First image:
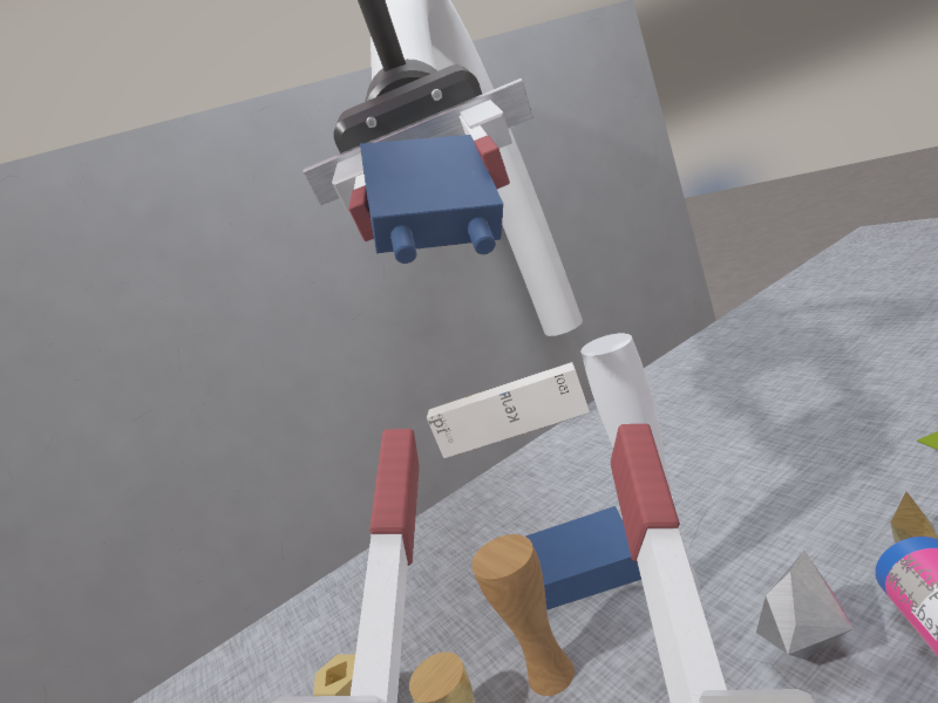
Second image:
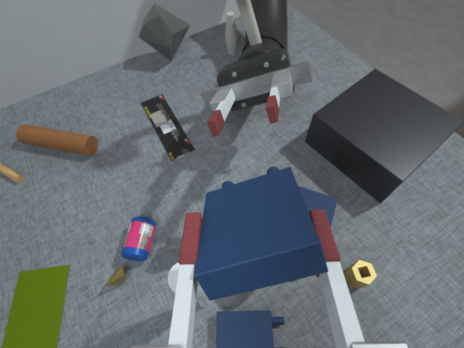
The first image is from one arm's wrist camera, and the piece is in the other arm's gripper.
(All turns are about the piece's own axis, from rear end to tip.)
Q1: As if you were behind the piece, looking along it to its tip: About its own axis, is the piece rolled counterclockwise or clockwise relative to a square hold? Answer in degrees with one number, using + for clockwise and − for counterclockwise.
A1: -18

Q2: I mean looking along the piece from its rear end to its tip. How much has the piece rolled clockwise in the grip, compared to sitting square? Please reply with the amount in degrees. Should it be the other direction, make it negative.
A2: -18
